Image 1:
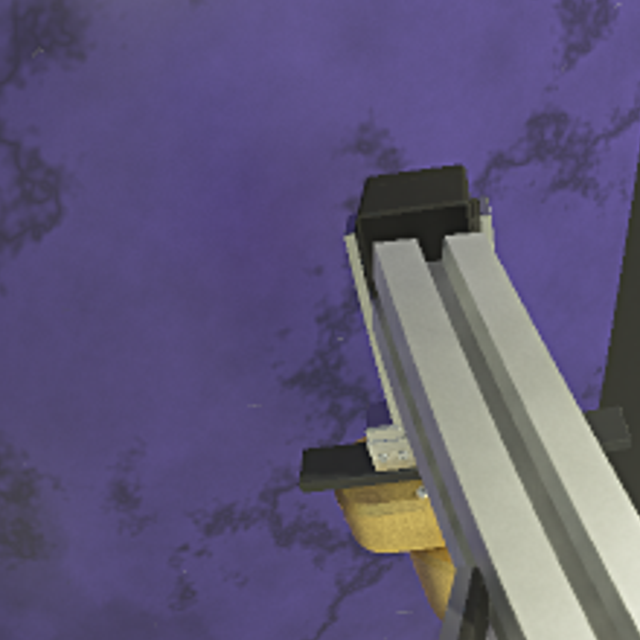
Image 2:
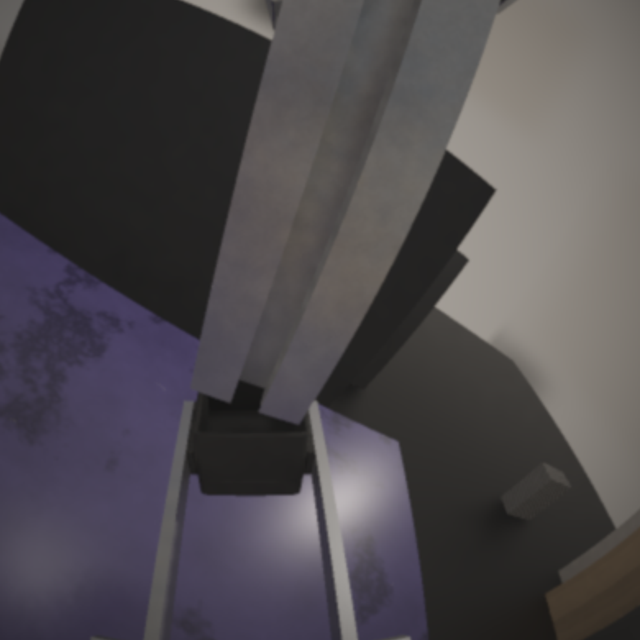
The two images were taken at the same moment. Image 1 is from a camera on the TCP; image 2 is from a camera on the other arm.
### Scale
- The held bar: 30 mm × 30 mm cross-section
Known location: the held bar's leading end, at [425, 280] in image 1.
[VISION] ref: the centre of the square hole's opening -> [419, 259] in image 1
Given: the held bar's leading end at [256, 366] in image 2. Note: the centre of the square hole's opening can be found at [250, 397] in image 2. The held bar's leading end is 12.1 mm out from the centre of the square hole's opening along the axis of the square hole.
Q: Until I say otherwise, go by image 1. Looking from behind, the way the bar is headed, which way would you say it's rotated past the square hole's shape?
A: Clockwise.
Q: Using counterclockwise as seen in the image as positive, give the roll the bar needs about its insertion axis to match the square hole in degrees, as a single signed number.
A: 12
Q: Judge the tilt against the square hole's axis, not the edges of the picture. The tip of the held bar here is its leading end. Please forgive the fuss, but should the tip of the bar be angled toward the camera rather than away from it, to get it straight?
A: No
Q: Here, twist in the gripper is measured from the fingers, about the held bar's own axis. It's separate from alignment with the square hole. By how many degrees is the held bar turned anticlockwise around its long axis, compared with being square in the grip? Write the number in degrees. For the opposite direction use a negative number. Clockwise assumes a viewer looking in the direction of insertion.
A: -15
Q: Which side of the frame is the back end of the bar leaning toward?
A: Right
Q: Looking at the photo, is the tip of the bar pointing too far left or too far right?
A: It's pointing too far left.
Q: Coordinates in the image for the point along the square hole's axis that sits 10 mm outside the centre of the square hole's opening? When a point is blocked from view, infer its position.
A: [419, 276]
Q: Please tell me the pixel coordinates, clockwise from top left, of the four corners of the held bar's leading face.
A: [374, 243], [484, 232], [470, 313], [371, 327]
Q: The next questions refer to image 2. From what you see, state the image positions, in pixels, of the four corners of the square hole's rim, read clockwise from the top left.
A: [205, 367], [295, 367], [306, 431], [194, 431]
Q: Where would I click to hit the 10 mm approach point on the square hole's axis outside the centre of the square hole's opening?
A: [250, 371]
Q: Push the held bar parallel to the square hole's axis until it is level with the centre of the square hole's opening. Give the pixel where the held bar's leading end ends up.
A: [256, 398]
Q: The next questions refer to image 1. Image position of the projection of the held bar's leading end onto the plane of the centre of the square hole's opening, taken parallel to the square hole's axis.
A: [426, 260]
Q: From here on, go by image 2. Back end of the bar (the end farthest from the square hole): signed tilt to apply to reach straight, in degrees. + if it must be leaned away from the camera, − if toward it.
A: 14°
